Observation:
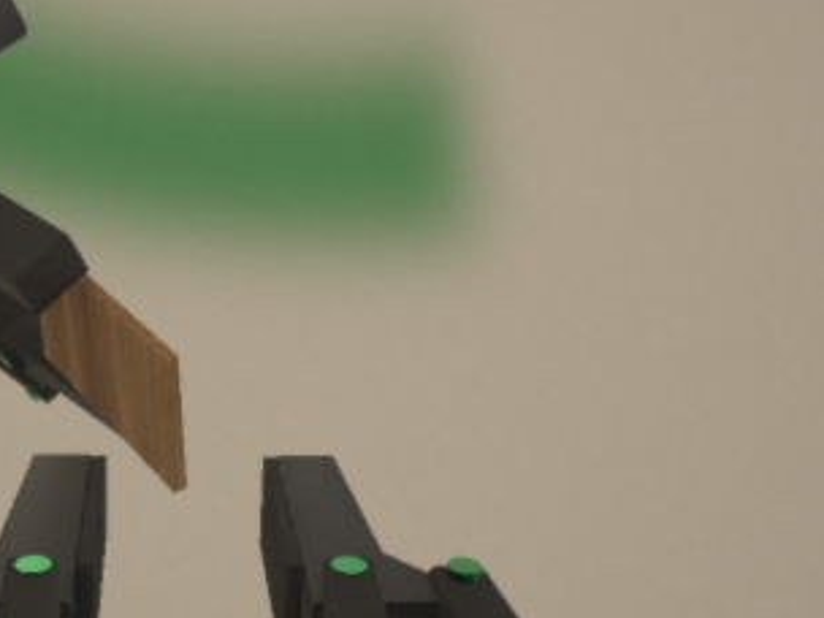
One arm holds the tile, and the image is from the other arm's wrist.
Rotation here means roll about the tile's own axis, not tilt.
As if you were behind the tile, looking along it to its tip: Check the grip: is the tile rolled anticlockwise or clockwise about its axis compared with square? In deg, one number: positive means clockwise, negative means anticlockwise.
-22.4
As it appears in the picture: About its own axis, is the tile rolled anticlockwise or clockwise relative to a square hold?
Clockwise
